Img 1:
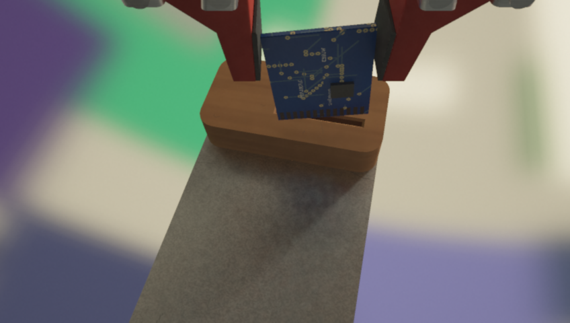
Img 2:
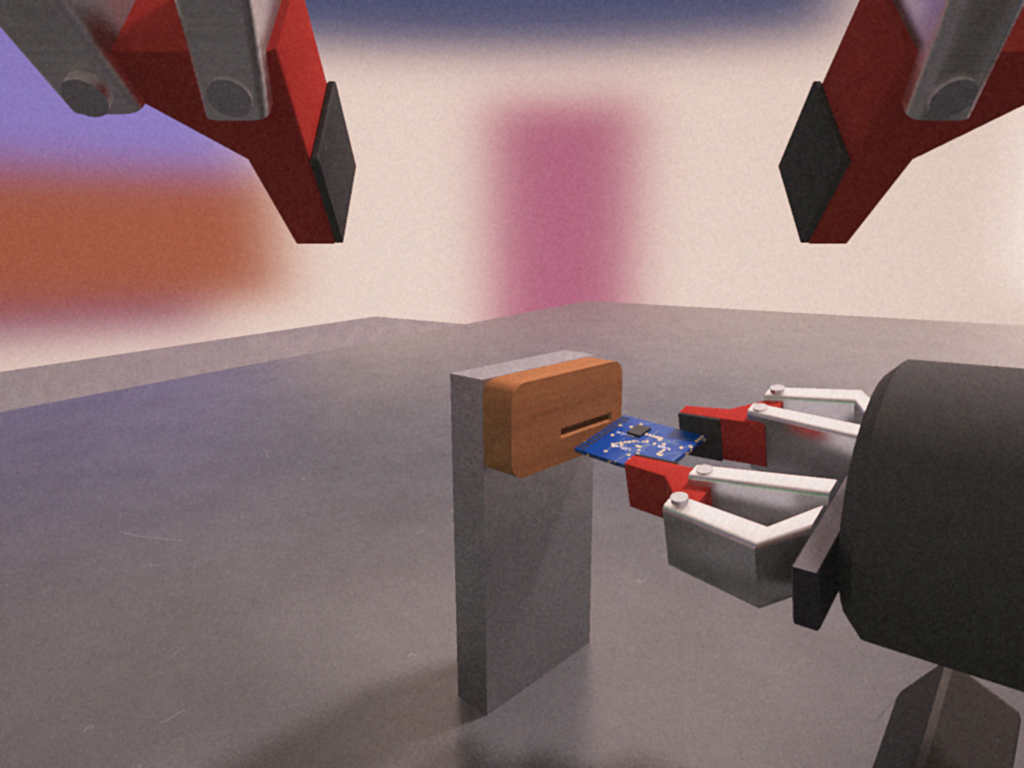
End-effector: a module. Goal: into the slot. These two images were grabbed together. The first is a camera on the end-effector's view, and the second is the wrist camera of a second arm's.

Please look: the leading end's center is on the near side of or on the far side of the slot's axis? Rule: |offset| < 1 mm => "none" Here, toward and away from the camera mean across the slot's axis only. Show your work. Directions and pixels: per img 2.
Img 2: leading end at (599, 432), slot at (587, 424)
Img 1: leading end at (322, 115), slot at (318, 116)
Let g be the gap along the axis, d the offset away from img 2's camera, and s the offset downward in img 2
s ≈ 1.8 mm
In img 2 it looks 4.8 mm out along the axis: 0.82 g + 0.57 d = 4.8
In img 1 it looks 1.3 mm across the axis (right is positive): 0.87 d - 0.5 s = 1.3
Solving: g = 4.1 mm, d = 2.5 mm
So: Far side

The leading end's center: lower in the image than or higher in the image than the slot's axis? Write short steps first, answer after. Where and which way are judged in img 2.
Leading end at (599, 432), slot at (587, 424)
Gap along the axis ≈ 4.1 mm
Pushed straight in, it lands at (590, 430)
Its miss has a component of 5.2 px toward the bottom of the picture
Scale that way ≈ 2.85 px/mm
Offset = 5.2 / 2.85 = 1.8 mm
So: Lower

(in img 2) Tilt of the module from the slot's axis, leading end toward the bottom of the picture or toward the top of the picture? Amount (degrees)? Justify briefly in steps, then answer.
Leading end at (599, 432)
30 mm back along its center line: (673, 454)
If it were straight, that would be at (676, 450)
The difference has a component of 4.1 px toward the bottom of the picture
At about 3.14 px/mm, that's 4.1 / 3.14 = 1.3 mm
Its rear end leans asin(1.3 / 30) = 2° that way, so its leading end points toward the top of the picture
So: 2 degrees up

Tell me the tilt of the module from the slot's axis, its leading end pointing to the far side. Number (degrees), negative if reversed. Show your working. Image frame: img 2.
If it were straight, the module would be seen about 56° from end-on
It's seen about 53° from end-on
Its rear end leans 56 - 53 = 3° to the near side, so its leading end points to the far side
So: +3

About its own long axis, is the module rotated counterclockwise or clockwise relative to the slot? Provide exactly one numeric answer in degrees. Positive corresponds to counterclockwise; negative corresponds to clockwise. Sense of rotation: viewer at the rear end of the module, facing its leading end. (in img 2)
+14

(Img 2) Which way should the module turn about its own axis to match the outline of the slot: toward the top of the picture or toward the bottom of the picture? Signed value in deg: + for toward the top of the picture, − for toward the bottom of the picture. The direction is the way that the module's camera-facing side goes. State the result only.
+14
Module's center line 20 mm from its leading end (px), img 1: (320, 69)
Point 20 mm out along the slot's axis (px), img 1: (319, 71)
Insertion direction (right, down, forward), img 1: [0.06, 0.51, 0.86]
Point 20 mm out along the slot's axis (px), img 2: (636, 435)
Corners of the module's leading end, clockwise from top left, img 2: (573, 447), (623, 414), (624, 418), (574, 452)
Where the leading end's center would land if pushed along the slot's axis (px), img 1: (322, 123)

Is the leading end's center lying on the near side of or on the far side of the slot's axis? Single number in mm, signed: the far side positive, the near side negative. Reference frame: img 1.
-2.8
